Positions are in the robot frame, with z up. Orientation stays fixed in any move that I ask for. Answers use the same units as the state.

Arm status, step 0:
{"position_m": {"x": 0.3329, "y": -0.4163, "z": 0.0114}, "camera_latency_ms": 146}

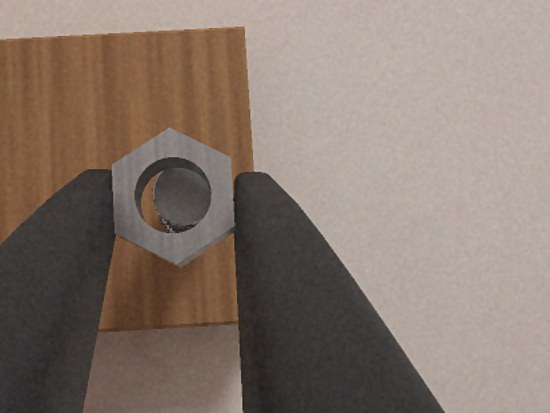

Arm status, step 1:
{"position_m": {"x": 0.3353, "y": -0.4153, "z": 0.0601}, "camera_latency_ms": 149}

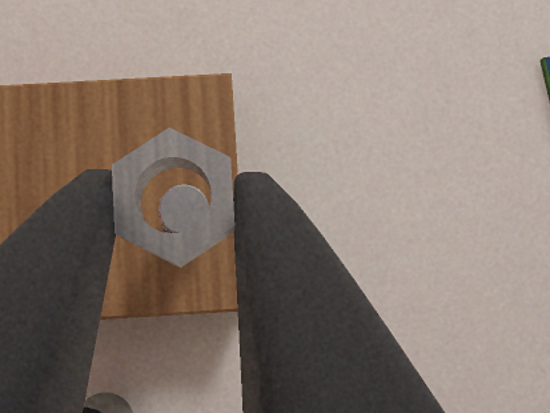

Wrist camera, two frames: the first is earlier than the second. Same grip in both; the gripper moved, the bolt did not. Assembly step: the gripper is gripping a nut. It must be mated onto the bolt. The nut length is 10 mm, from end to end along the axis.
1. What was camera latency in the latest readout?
149 ms
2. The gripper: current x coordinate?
0.3353 m
